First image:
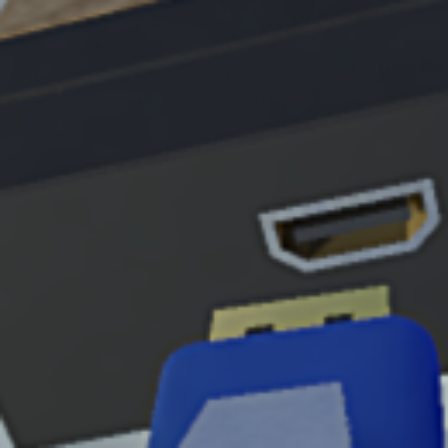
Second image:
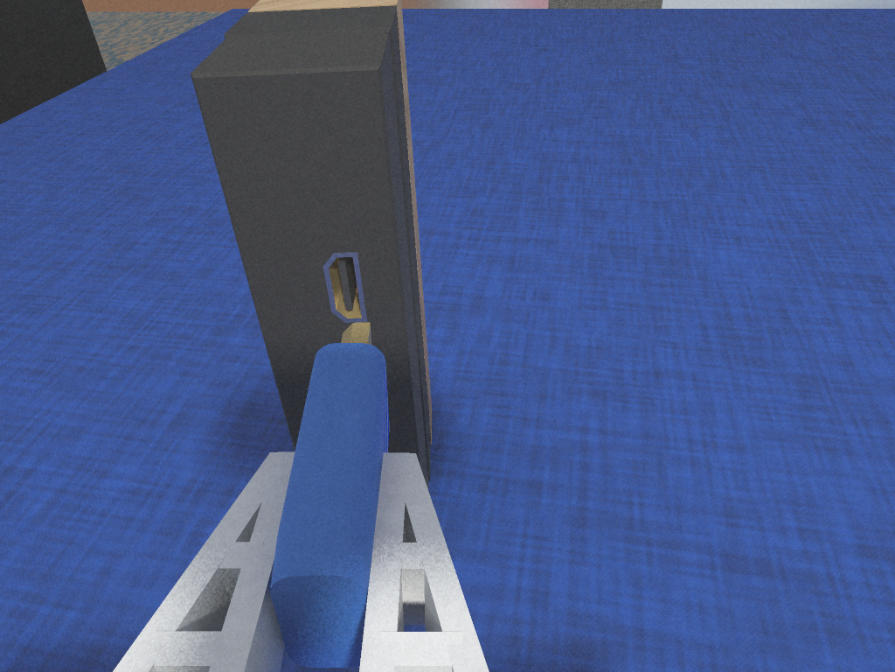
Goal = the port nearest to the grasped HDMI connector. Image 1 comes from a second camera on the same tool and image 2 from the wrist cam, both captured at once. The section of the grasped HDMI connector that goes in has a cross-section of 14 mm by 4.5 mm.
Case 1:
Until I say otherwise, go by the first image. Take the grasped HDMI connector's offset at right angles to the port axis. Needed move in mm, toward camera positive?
-5 mm
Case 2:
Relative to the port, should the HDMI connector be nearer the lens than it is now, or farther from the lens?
Farther
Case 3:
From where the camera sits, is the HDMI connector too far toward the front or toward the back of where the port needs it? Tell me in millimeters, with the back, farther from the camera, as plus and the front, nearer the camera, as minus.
-5 mm
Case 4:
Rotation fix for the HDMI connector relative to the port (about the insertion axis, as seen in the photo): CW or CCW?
CCW
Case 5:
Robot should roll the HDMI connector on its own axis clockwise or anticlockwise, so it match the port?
anticlockwise
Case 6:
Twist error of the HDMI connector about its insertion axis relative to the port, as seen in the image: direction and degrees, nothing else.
clockwise 3.1°
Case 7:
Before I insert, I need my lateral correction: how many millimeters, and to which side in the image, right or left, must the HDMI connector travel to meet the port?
4 mm, right
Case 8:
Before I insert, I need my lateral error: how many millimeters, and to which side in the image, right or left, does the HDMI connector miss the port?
4 mm, left
